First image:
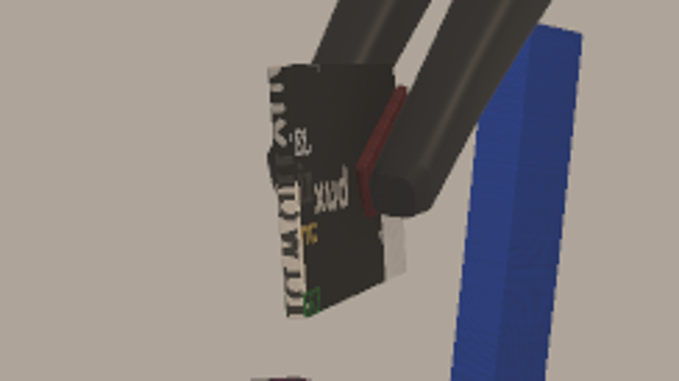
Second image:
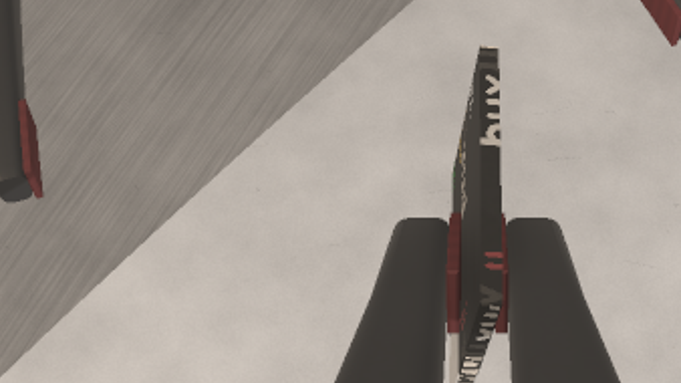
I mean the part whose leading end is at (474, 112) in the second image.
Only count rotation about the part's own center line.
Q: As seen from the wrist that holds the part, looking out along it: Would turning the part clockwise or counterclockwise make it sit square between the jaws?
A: Counterclockwise
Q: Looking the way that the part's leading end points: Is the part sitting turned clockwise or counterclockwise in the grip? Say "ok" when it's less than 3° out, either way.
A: Clockwise
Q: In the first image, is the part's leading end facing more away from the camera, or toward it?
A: Toward
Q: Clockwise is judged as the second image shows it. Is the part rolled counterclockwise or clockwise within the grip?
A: Clockwise
